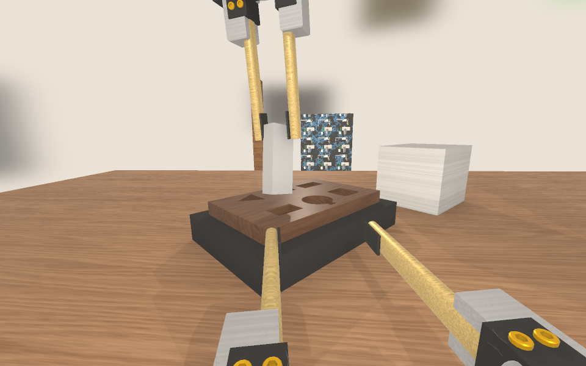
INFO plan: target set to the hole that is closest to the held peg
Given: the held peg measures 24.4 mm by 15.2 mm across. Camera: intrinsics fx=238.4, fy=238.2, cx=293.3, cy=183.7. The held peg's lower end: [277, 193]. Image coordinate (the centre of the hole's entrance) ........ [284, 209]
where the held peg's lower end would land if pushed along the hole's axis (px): [277, 206]
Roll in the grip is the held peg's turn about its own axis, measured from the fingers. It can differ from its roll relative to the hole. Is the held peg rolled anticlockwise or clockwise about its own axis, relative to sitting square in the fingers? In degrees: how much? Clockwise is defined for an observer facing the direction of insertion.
clockwise, 29°
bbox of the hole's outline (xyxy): [266, 204, 302, 215]
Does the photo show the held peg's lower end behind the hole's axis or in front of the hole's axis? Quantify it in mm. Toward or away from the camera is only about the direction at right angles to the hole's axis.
Unclear from this view: probably between 1 mm in front and 12 mm behind. I'd look again from closer, or from another side.
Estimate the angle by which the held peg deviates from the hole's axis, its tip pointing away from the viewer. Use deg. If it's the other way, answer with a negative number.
-10
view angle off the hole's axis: 72°
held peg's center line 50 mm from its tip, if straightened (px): [275, 140]
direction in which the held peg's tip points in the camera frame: [-0.02, 1.00, 0.04]
